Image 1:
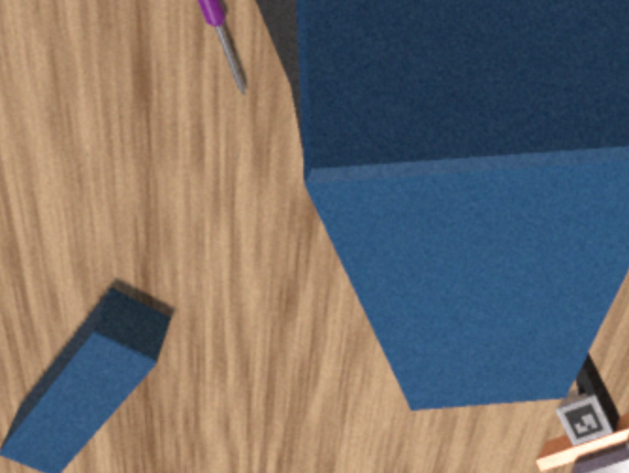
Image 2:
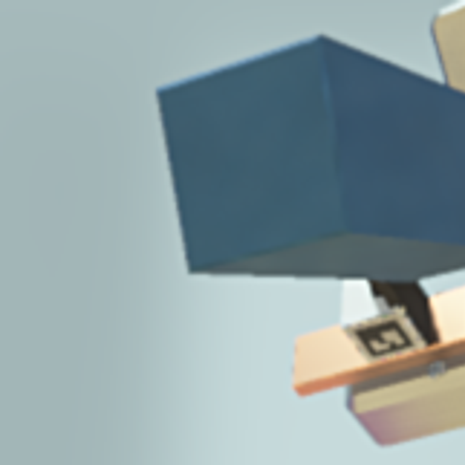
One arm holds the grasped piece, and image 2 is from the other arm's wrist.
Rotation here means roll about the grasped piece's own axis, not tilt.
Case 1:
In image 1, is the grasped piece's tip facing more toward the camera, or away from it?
away
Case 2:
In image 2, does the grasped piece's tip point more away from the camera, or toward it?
toward
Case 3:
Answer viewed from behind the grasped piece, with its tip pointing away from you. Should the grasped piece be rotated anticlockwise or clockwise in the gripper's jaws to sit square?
clockwise
